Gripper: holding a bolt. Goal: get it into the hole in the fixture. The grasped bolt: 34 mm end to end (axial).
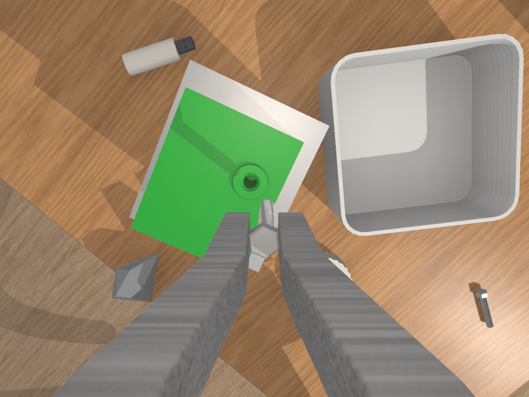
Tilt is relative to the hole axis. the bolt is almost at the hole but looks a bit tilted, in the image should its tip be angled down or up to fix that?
its tip should be angled down.

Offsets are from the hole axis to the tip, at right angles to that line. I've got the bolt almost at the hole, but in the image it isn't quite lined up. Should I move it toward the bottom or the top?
top

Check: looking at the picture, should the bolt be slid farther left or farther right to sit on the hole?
Farther left

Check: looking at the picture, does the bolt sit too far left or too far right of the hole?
Too far right

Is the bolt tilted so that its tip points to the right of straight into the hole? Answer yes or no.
yes

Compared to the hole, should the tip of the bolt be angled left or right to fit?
Left.

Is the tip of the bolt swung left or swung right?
It's swung right.
